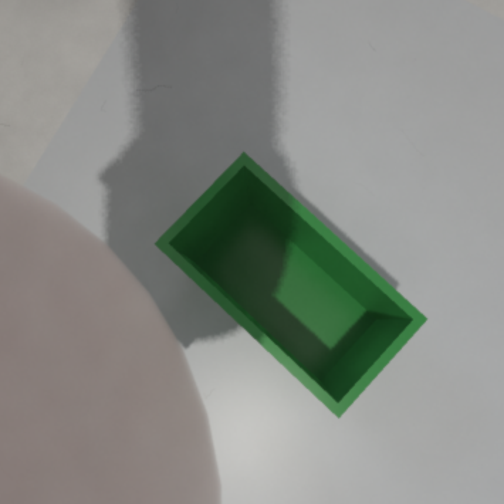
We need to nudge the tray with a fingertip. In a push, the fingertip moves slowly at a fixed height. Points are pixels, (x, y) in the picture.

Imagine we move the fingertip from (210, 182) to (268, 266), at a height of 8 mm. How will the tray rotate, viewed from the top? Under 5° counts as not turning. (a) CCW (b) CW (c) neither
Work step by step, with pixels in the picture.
In the picture, it goes mostly down.
The center of mass is at (286, 287).
The push's line passes through the center of mass.
Pushing down, through the center of mass, slides it with almost no turn.
Answer: c
